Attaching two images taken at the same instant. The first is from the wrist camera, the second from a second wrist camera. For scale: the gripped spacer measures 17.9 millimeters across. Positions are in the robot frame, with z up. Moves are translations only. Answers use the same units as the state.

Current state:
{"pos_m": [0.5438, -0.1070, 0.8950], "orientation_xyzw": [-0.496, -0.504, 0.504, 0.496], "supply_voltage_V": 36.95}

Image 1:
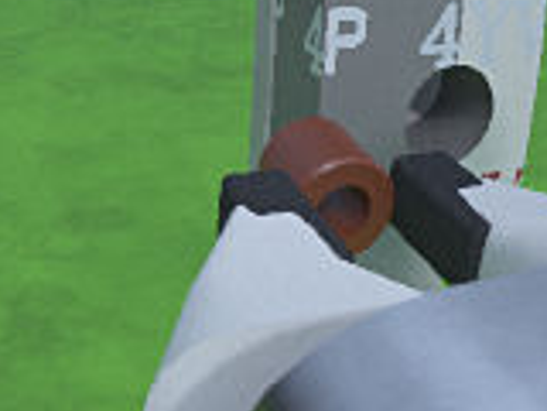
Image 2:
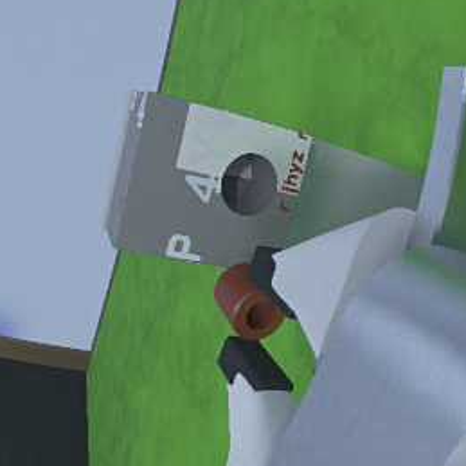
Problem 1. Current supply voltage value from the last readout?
36.95 V
